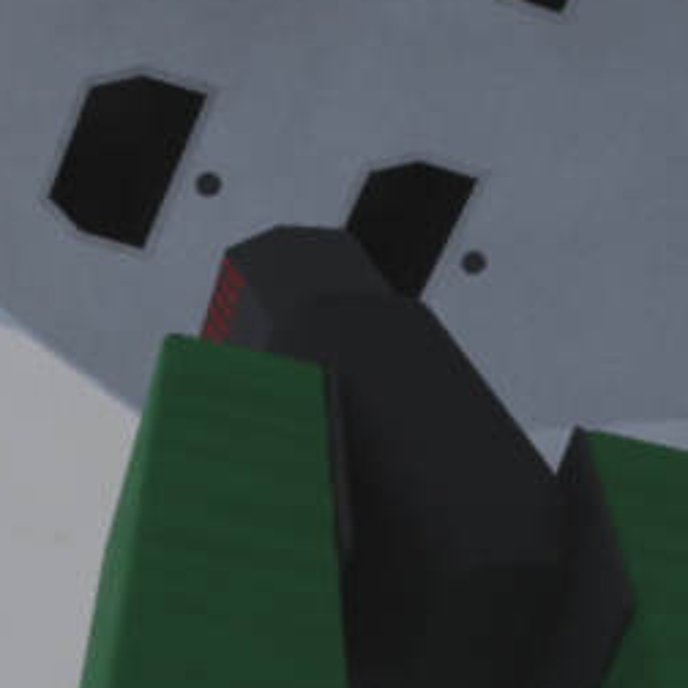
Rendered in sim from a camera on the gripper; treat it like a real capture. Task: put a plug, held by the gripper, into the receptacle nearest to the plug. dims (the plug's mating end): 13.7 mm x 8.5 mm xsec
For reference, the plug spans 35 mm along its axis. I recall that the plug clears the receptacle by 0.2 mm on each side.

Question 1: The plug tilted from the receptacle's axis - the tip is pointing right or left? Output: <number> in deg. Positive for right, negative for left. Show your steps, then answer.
Tip at (262, 310)
30 mm back along its center line: (445, 594)
If it were straight, that would be at (346, 579)
The difference has a component of 94.0 px right
At about 17.67 px/mm, that's 94.0 / 17.67 = 5.3 mm
Its back end leans asin(5.3 / 30) = 10° that way, so its tip points left
Answer: -10

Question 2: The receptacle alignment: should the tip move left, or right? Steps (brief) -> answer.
Tip at (262, 310), receptacle at (122, 158)
Gap along the axis ≈ 24.1 mm
Pushed straight in, it lands at (213, 154)
Its miss has a component of 89.3 px right
Scale that way ≈ 12.91 px/mm
Offset = 89.3 / 12.91 = 6.9 mm
Answer: Left

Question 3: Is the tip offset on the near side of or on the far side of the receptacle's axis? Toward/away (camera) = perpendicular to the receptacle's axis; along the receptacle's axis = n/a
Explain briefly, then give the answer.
Tip at (262, 310), receptacle at (122, 158)
Gap along the axis ≈ 24.1 mm
Pushed straight in, it lands at (213, 154)
Its miss has a component of 20.1 px to the far side
Scale that way ≈ 11.59 px/mm
Offset = 20.1 / 11.59 = 1.7 mm
Answer: Far side

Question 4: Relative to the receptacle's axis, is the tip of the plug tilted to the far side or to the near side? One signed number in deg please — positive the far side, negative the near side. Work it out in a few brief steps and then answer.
Tip at (262, 310)
30 mm back along its center line: (445, 594)
If it were straight, that would be at (346, 579)
The difference has a component of 47.3 px to the far side
At about 13.59 px/mm, that's 47.3 / 13.59 = 3.5 mm
Its back end leans asin(3.5 / 30) = 7° that way, so its tip points to the near side
Answer: -7

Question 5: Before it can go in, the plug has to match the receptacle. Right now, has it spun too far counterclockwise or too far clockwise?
counterclockwise

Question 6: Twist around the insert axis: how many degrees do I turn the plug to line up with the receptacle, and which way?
7°, clockwise
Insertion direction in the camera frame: [-0.13, -0.54, 0.83]
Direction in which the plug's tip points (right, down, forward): [-0.33, -0.58, 0.75]
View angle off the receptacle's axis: 27 deg
